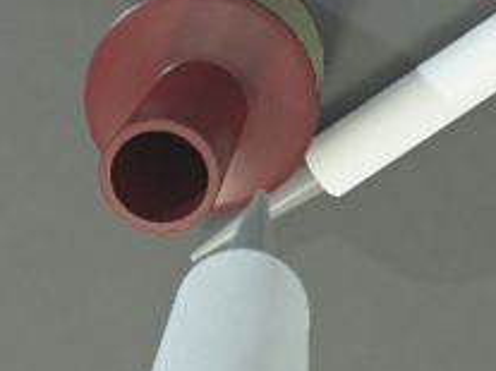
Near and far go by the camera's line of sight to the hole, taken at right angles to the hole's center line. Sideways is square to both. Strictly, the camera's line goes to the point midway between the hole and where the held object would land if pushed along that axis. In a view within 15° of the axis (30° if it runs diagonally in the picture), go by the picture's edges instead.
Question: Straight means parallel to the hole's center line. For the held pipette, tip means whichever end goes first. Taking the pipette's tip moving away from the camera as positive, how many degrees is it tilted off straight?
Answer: 3°
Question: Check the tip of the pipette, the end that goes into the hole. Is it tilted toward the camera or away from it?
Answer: Away from it
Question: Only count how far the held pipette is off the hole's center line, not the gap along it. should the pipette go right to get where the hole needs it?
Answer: no
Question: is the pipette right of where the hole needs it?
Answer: yes
